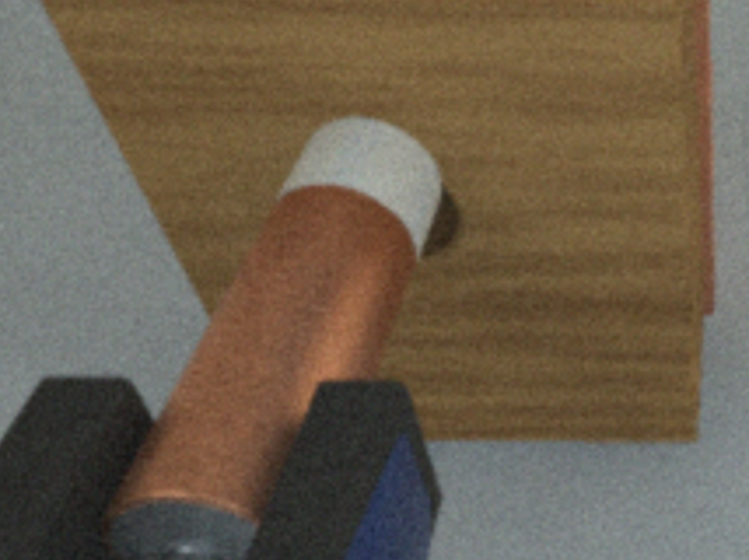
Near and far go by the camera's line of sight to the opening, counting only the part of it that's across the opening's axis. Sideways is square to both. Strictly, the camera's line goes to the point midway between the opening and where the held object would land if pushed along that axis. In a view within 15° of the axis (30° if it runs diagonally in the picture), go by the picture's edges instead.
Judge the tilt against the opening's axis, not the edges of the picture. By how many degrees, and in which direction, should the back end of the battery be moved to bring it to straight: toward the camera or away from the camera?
3°, away from the camera
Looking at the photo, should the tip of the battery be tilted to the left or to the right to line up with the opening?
To the left.
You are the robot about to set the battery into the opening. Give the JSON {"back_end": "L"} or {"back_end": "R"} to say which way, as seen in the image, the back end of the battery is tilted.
{"back_end": "L"}
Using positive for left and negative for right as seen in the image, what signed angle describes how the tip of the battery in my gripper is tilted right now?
-2°
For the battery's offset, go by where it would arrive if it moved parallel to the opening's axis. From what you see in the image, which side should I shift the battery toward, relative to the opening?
The right
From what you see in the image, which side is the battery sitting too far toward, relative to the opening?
The left
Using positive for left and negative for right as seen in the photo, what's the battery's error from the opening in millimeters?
+3 mm
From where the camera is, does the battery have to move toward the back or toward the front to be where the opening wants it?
back
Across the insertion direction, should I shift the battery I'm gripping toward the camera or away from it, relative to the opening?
I should shift it away from the camera.
